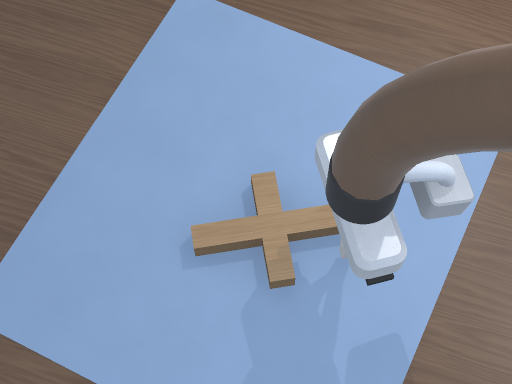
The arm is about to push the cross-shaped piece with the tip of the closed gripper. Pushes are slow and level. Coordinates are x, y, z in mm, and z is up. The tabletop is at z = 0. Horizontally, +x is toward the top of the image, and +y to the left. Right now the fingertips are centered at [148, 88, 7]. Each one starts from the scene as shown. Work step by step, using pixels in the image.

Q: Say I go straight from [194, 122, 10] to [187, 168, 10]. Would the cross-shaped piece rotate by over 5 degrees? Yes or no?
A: Center of mass: [272, 228]
Path: [304, 201] to [250, 209]
Looking along the push, its line passes 20 mm right of the center of mass.
Pushing on the right turns it counterclockwise.
Answer: Yes

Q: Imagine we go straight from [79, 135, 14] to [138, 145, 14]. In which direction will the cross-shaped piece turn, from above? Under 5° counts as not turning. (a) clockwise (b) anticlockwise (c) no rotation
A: Center of mass: [272, 228]
Path: [291, 331] to [278, 261]
The line of the push goes through the center of mass.
That leaves almost no lever to turn it.
Answer: c
